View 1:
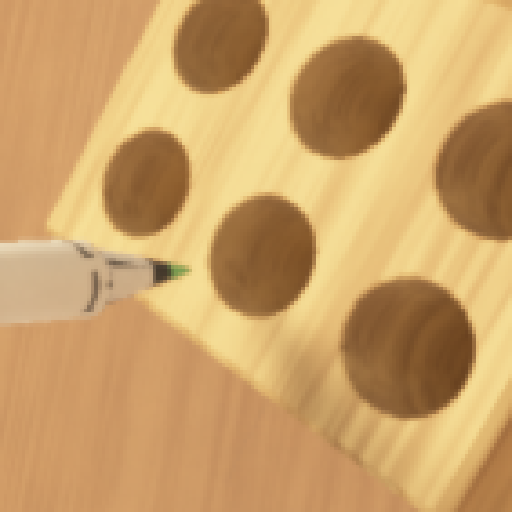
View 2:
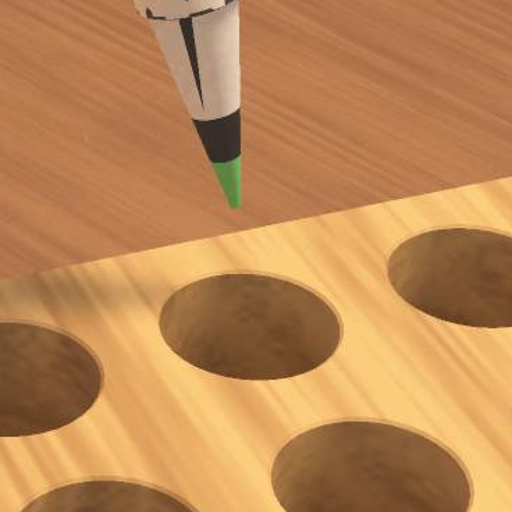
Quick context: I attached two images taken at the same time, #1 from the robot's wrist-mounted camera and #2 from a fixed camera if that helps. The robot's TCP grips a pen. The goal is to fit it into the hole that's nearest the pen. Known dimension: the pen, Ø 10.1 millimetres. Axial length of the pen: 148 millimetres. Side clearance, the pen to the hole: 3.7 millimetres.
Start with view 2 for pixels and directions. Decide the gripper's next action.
Tilt the pen's tail end 16 degrees right and 7 degrees towards the camera, pivoting on its leading end. Shift the pen 4.7 mm towards the camera. Then slide it straight in.
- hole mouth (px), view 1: (259, 255)
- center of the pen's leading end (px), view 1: (188, 269)
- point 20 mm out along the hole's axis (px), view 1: (153, 217)
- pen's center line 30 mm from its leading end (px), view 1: (30, 281)
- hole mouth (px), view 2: (249, 323)
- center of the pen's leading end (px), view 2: (235, 205)
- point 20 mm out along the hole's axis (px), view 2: (268, 142)
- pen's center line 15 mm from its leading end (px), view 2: (204, 58)
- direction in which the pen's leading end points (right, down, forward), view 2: [0.23, 0.83, 0.51]
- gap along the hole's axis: 10.0 mm
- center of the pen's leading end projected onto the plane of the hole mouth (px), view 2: (227, 292)
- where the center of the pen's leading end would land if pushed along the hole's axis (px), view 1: (241, 287)
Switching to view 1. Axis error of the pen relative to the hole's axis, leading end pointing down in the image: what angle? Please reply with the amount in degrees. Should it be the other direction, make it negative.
-15
